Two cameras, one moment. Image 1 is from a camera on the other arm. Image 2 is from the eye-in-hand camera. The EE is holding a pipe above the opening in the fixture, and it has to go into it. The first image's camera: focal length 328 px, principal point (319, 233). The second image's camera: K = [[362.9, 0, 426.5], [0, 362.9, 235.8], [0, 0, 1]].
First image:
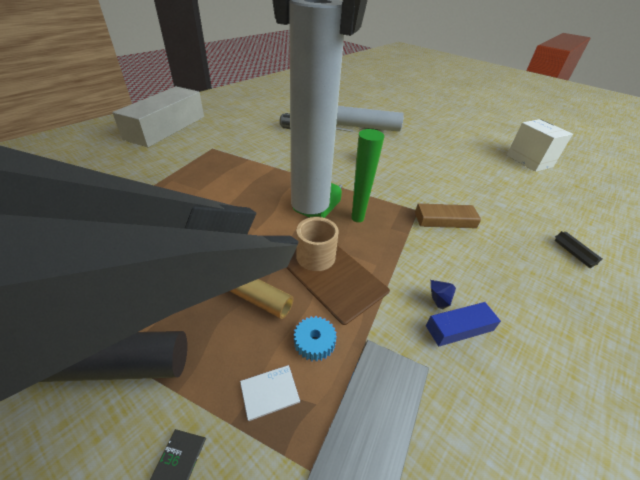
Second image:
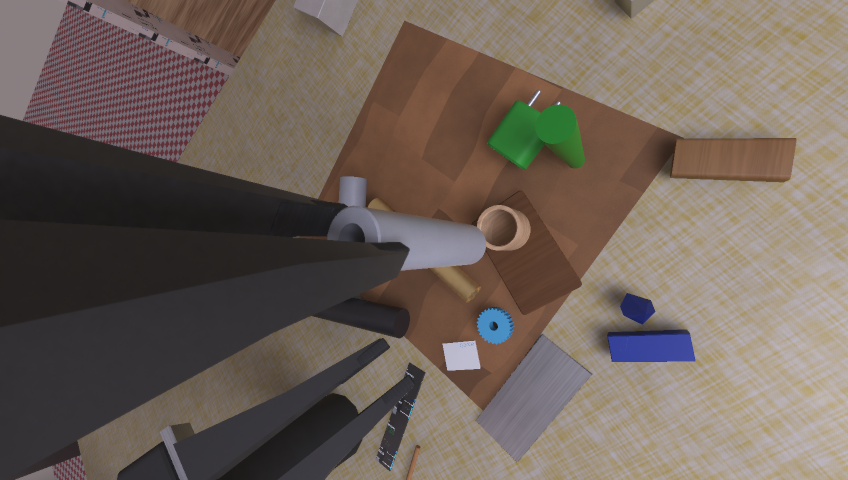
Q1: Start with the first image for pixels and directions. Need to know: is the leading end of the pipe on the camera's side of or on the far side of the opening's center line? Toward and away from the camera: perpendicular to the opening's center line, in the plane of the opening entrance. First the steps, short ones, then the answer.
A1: The first image: tip at (310, 202), opening at (317, 230)
The second image: tip at (466, 244), opening at (498, 227)
Let g be the gap along the axis, d the offset away from the first image's camera, and s the offset to the right in the first image
s ≈ -6.8 mm
In the first image it looks 19.7 mm out along the axis: 0.75 g + 0.66 d + 0.01 s = 19.7
In the second image it looks 14.9 mm across the axis (down is positive): -1.0 d - 0.02 s = 14.9
Solving: g = 39.3 mm, d = -14.8 mm
Answer: Camera's side
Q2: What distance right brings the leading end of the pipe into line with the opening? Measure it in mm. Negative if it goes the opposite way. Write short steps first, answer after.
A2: Tip at (310, 202), opening at (317, 230)
Gap along the axis ≈ 39.1 mm
Pushed straight in, it lands at (308, 242)
Its miss has a component of 8.5 px left
Scale that way ≈ 1.24 px/mm
Offset = 8.5 / 1.24 = 6.9 mm
Answer: 6.9
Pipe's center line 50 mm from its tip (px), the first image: (312, 135)
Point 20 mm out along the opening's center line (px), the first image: (318, 211)
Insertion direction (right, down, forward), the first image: [-0.05, 0.74, 0.67]
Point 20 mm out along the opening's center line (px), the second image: (489, 226)
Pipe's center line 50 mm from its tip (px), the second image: (432, 243)
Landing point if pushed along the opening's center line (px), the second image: (486, 245)
